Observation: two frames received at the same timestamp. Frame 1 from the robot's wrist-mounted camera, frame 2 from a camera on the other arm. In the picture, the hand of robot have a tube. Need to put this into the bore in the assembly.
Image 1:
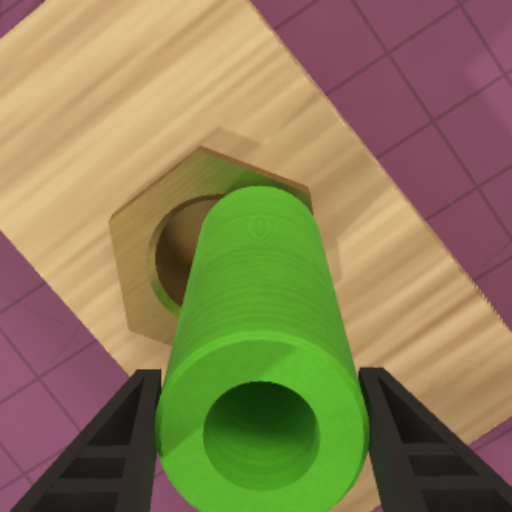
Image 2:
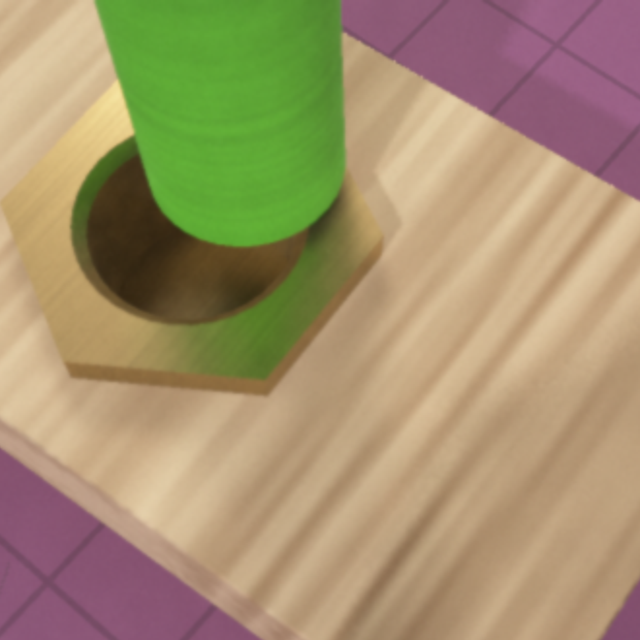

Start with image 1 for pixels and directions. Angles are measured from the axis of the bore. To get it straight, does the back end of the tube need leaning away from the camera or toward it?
Away from the camera

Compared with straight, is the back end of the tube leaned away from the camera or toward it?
Toward the camera

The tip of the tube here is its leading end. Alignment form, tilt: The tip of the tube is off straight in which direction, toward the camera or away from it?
The tip is off straight by 2° away from the camera.

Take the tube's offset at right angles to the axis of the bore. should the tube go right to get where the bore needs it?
no

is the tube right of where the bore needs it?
yes

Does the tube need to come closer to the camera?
No.

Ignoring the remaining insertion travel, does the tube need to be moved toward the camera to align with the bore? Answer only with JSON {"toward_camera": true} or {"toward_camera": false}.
{"toward_camera": false}
